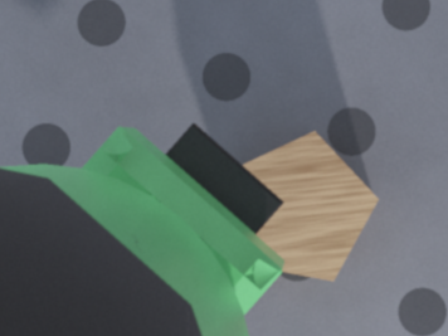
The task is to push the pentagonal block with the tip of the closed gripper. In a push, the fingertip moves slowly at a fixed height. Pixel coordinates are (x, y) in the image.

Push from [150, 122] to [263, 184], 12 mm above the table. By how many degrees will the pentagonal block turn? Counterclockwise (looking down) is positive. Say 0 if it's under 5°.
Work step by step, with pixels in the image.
In the image, it goes mostly right.
The center of mass is at [300, 206].
The push's line passes through the center of mass.
Pushing right, through the center of mass, slides it with almost no turn.
Answer: 0
